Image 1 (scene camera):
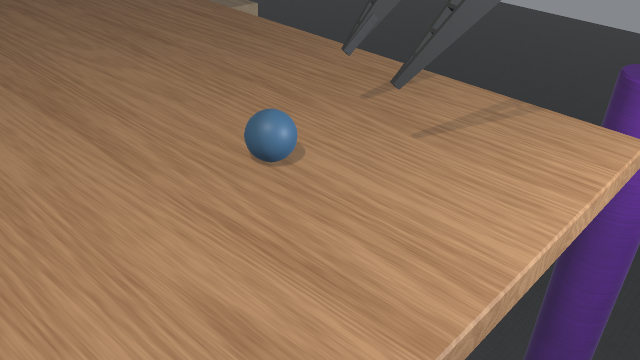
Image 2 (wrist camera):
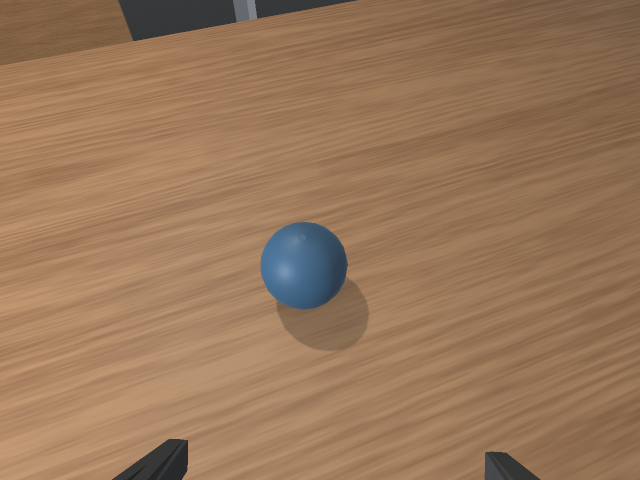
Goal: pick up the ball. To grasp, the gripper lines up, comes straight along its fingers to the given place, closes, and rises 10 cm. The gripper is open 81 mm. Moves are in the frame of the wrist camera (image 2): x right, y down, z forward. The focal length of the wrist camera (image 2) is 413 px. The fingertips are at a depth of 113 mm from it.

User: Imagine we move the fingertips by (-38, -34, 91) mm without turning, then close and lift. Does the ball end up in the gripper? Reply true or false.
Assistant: false

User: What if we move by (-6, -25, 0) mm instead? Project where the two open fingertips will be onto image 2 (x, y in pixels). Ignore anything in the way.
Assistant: (164, 366) and (461, 375)

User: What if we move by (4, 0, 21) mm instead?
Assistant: (220, 421) and (470, 431)

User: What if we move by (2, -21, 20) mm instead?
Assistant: (213, 357) and (464, 365)
